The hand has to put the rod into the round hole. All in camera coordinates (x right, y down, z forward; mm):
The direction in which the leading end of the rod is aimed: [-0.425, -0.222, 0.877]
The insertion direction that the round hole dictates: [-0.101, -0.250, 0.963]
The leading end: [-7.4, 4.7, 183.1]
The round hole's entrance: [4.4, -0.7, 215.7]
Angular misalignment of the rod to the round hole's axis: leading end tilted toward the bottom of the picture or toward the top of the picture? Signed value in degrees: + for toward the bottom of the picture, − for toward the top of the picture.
0
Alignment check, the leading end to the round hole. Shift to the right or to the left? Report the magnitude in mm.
Right, 15.2 mm
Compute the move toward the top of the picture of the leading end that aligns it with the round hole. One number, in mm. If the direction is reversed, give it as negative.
-2.9
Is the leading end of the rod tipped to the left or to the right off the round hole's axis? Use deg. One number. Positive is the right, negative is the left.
-19
